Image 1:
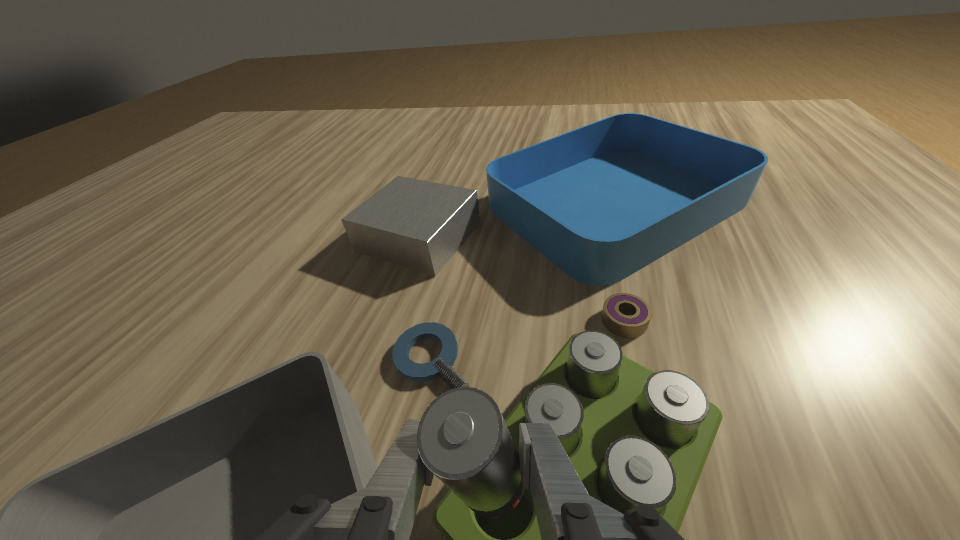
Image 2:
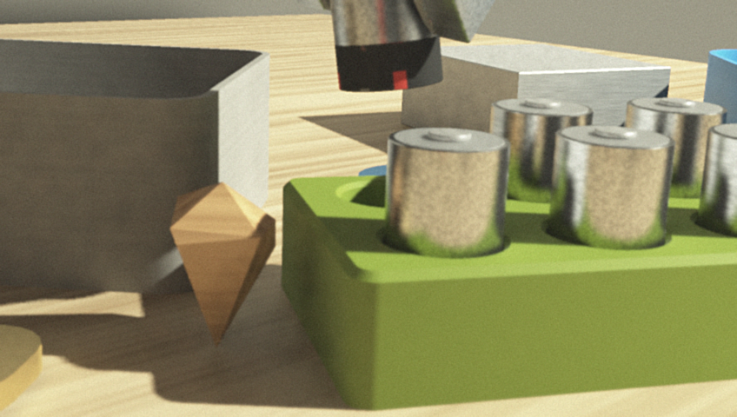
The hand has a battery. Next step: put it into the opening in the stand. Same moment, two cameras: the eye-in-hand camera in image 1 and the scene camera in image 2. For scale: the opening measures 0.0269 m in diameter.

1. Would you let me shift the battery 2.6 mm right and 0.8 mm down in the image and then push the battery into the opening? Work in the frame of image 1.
No. Swing the battery's back end 7° right and 3° up in the image, pivoting on its lower end. Then make that move, and guide it straight in.

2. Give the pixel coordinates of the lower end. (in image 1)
(492, 477)

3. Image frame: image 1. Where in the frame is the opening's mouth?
(502, 501)

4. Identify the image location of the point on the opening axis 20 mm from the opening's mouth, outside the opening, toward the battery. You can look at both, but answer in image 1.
(500, 485)

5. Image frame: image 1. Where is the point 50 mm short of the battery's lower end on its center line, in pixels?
(459, 428)

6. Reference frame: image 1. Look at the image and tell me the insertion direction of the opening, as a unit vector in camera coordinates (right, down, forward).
[0.10, 0.74, 0.66]

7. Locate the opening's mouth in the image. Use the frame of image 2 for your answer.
(393, 193)

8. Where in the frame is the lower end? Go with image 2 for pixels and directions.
(391, 85)

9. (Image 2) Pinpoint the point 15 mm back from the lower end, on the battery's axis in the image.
(385, 24)

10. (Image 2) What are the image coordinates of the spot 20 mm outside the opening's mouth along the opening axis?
(396, 115)

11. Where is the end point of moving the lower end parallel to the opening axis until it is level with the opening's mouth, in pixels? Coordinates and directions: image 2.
(386, 191)

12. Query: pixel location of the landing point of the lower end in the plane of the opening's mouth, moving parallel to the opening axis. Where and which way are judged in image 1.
(496, 499)
